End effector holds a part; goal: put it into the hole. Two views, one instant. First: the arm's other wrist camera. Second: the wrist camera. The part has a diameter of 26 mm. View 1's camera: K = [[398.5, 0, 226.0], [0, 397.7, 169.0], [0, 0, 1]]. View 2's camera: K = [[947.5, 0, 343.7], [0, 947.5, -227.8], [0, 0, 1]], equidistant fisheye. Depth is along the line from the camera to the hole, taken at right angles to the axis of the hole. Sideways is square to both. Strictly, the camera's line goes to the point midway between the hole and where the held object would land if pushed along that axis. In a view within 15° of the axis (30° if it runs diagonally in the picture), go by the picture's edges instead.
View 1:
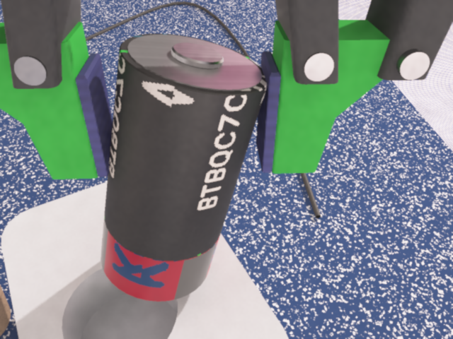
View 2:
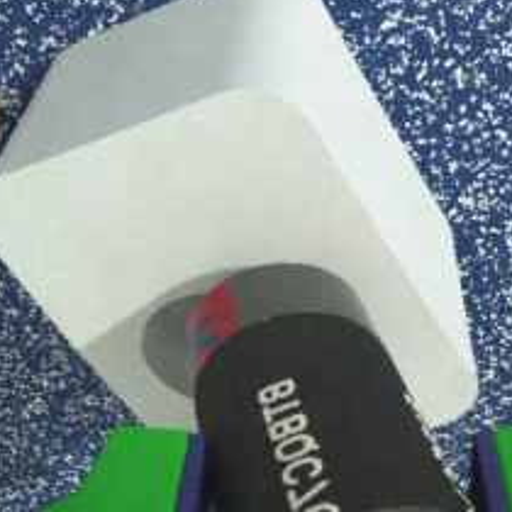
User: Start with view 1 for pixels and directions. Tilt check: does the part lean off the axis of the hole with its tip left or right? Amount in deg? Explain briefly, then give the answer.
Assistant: Tip at (156, 256)
50 mm back along its center line: (196, 59)
If it were straight, that would be at (121, 76)
The difference has a component of 82.7 px right
At about 6.07 px/mm, that's 82.7 / 6.07 = 13.6 mm
Its tail end leans asin(13.6 / 50) = 16° that way, so its tip points left
So: left, 16°

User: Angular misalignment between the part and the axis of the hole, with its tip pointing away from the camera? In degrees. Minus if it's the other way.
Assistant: -5

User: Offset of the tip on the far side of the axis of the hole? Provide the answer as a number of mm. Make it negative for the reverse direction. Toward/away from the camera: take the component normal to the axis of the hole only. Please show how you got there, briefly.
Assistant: View 1: tip at (156, 256), hole at (121, 310)
View 2: tip at (277, 338), hole at (227, 353)
Let g be the gap along the axis, d the offset away from view 1's camera, and s the offset to the right in view 1
s ≈ 11.1 mm
In view 1 it looks 8.0 mm out along the axis: 0.48 g + 0.87 d - 0.1 s = 8.0
In view 2 it looks -3.2 mm out along the axis: 0.72 g - 0.61 d - 0.32 s = -3.2
Solving: g = 6.4 mm, d = 7.0 mm
So: +7.0
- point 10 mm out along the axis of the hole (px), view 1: (113, 289)
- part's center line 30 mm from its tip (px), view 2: (325, 475)
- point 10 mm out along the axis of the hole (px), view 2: (221, 400)
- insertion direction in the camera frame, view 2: [-0.01, -0.19, 0.98]
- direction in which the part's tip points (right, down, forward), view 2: [-0.24, -0.01, 0.97]
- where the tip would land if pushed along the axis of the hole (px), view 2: (279, 308)
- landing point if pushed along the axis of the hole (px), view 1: (159, 270)

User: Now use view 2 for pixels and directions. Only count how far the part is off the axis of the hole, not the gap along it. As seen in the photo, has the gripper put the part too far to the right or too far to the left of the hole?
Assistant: It has put it too far to the right.

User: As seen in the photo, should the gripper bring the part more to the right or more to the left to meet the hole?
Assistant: It should bring it more to the left.
